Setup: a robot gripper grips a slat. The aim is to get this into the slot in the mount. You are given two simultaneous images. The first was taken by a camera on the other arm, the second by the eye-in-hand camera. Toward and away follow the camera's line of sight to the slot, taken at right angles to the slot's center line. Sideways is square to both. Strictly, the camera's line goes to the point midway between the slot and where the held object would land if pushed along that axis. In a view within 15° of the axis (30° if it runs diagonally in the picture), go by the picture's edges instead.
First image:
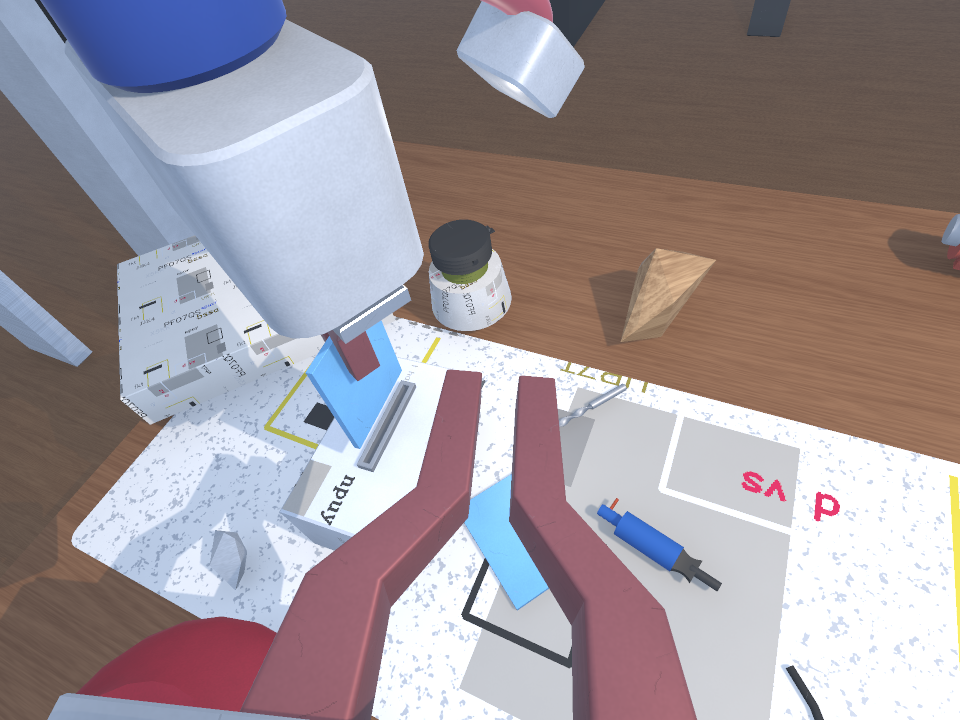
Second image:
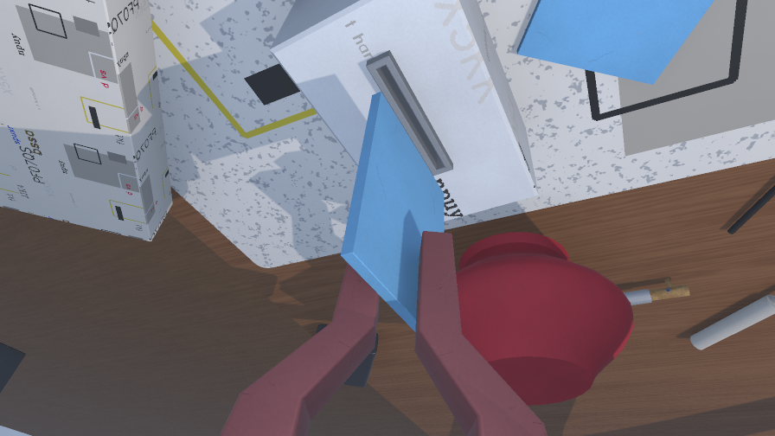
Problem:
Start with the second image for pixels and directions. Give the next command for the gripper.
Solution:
It's lined up and straight, so guide it straight in.

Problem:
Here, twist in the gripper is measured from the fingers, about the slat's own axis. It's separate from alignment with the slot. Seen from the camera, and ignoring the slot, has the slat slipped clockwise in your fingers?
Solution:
No

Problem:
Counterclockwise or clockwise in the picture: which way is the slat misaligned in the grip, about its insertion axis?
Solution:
counterclockwise
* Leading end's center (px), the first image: (379, 407)
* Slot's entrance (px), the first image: (386, 421)
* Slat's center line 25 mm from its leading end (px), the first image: (364, 379)
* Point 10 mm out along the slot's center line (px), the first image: (381, 411)
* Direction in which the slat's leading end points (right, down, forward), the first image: [0.13, 0.60, 0.79]
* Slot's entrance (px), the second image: (413, 123)
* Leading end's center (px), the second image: (411, 148)
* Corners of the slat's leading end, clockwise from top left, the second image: (372, 94), (381, 90), (444, 193), (436, 195)
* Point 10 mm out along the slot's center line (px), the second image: (412, 140)
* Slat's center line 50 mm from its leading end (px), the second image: (401, 268)
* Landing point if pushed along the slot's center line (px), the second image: (413, 123)
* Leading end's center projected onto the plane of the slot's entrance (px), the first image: (386, 421)
